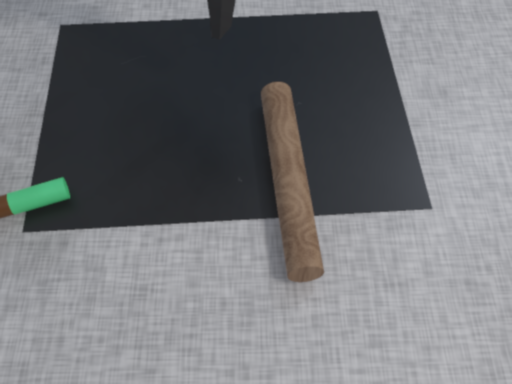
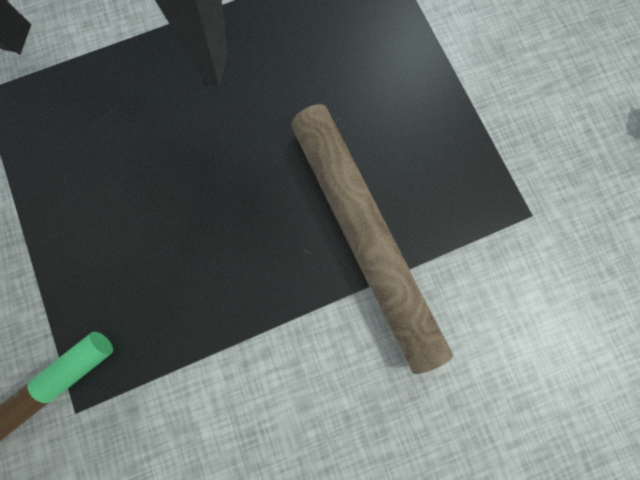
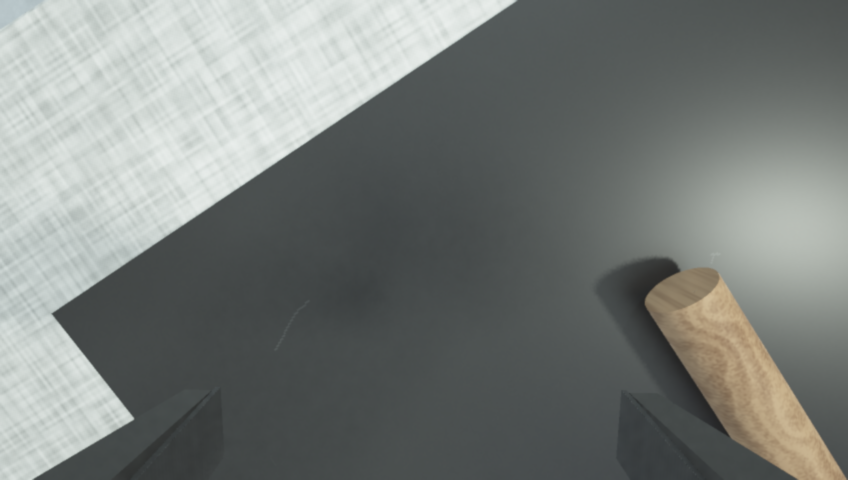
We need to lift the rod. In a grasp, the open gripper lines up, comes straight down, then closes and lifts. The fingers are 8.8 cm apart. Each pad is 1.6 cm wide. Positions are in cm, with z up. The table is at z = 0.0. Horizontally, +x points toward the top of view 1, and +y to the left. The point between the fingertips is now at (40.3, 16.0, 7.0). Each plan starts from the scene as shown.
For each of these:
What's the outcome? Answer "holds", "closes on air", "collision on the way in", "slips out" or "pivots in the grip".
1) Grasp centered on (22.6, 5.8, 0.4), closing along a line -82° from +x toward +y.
holds
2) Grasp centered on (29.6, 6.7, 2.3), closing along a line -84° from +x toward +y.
slips out
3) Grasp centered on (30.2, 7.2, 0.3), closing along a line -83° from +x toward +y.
holds
